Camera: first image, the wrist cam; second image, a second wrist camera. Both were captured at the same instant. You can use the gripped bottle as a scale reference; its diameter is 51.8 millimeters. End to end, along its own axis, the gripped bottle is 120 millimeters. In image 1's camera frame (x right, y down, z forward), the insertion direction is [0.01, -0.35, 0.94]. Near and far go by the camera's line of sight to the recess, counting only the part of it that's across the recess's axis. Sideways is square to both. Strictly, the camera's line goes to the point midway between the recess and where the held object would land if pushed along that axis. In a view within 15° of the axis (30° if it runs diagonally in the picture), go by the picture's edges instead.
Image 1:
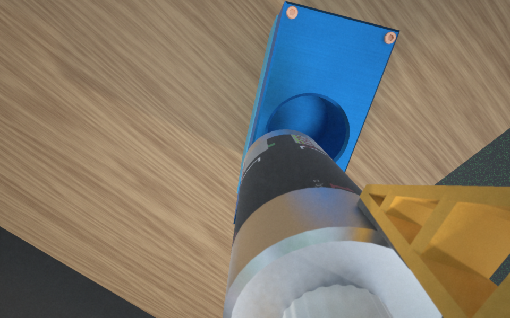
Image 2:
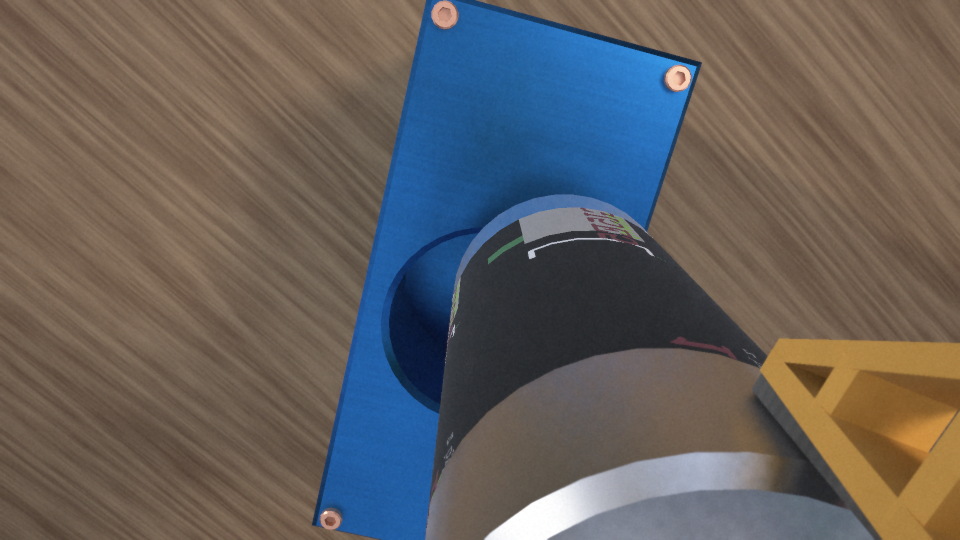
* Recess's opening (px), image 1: (306, 136)
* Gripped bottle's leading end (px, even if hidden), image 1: (283, 168)
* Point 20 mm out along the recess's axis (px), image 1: (313, 145)
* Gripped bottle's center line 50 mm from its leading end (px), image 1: (295, 206)
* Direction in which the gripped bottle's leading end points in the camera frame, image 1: [0.00, -0.31, 0.95]
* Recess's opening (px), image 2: (485, 329)
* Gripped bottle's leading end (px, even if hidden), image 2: (559, 296)
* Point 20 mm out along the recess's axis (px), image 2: (486, 357)
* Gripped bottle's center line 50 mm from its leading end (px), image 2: (592, 396)
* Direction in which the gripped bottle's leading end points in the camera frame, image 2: [0.00, -0.31, 0.95]
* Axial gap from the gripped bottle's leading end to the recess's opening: 19.2 mm
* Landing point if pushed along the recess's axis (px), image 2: (550, 276)
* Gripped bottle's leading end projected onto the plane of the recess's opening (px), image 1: (280, 158)
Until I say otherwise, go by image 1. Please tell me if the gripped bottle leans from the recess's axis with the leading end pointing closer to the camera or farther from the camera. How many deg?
Farther, 2°
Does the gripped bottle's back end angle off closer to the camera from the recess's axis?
Yes
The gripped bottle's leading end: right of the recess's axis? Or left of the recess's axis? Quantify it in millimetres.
Left, 22.5 mm
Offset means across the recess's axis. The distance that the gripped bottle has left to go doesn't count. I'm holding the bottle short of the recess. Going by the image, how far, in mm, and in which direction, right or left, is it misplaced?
22.5 mm, left
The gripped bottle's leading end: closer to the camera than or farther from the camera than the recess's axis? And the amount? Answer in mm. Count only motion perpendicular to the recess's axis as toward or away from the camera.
Farther, 7.1 mm
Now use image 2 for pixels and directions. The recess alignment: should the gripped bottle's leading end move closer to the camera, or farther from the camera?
Farther
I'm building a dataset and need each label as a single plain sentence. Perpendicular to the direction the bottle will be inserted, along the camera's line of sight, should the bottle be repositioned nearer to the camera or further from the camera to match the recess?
It should be repositioned further from the camera.
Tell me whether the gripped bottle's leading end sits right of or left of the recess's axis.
Right
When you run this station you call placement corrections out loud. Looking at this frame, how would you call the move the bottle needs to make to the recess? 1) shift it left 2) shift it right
1
